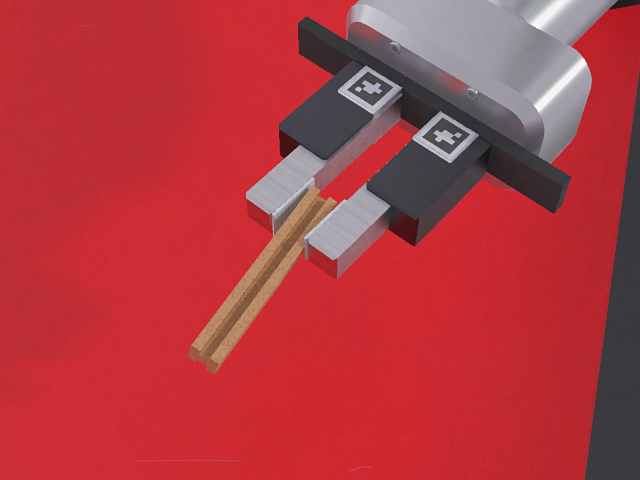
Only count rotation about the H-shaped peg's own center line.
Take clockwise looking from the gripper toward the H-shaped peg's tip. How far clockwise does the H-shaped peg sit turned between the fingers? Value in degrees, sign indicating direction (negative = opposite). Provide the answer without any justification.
-16
